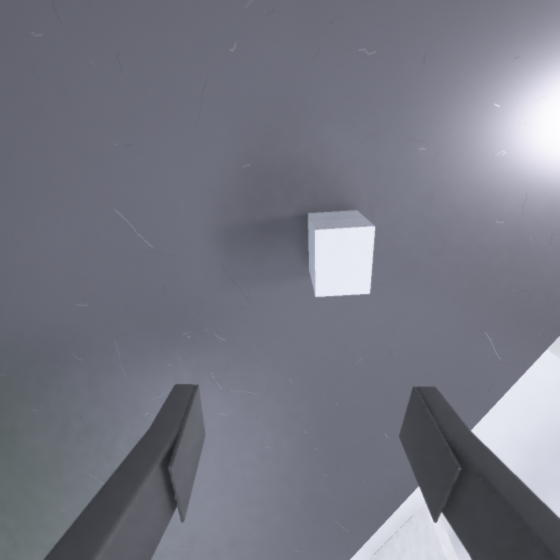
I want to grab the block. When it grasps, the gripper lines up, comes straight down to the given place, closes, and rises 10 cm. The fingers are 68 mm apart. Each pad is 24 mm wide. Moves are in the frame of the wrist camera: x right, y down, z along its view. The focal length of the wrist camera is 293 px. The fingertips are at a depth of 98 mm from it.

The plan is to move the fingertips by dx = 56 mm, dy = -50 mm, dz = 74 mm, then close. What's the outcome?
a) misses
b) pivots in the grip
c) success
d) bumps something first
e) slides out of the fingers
d

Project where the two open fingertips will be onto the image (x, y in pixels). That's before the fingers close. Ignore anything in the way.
(331, 268) and (446, 270)

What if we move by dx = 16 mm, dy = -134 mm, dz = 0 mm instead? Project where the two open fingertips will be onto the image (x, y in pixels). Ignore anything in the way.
(251, 10) and (453, 15)

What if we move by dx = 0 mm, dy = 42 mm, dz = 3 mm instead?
(205, 529) and (401, 529)

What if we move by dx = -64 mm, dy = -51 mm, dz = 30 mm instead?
(73, 262) and (229, 264)

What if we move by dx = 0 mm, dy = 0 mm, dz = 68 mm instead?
(234, 357) and (354, 358)

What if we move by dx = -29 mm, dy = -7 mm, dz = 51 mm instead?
(171, 352) and (305, 353)

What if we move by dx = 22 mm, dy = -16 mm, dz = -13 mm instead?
(265, 376) and (497, 378)

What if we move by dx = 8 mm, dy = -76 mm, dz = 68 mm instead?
(248, 222) and (367, 224)
